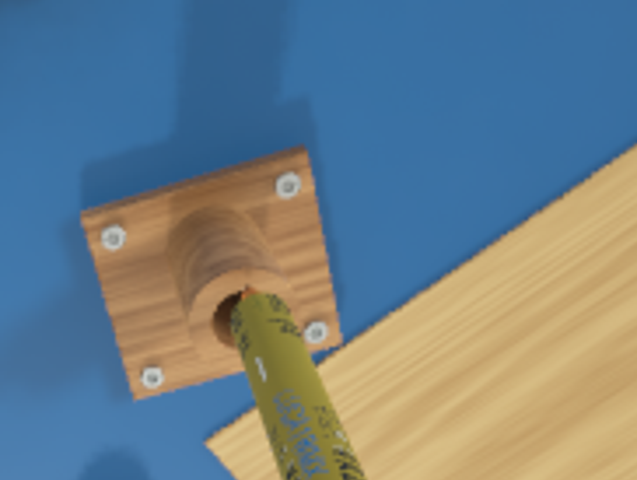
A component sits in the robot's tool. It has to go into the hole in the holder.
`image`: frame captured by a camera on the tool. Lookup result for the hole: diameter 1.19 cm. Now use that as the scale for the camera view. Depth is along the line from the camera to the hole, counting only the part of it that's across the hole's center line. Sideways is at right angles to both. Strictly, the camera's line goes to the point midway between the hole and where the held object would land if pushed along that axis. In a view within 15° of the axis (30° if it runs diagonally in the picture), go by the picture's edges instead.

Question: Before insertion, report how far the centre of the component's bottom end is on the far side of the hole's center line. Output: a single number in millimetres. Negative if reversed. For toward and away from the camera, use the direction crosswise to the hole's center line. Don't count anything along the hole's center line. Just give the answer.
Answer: -6.4
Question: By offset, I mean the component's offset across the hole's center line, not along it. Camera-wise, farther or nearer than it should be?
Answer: Nearer
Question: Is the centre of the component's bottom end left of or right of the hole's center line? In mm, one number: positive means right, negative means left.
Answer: 3.0
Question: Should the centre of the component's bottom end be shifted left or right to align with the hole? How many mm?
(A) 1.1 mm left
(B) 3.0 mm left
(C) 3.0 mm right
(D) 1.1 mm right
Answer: B
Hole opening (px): [243, 320]
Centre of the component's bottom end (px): [247, 287]
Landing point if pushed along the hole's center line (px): [246, 285]
